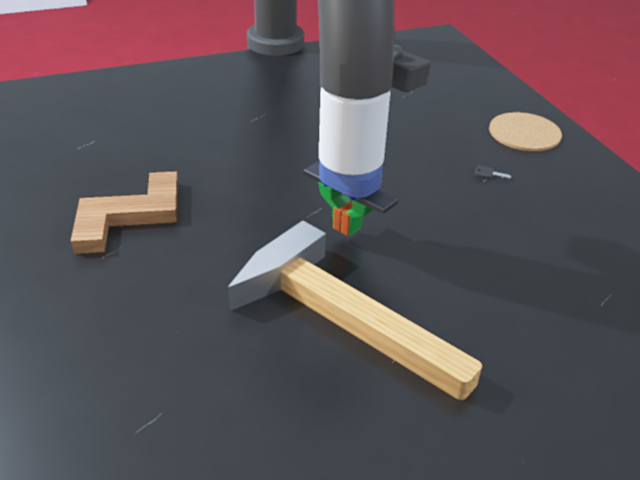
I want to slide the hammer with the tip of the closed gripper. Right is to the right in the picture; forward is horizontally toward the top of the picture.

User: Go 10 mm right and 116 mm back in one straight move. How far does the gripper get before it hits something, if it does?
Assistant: About 94 mm
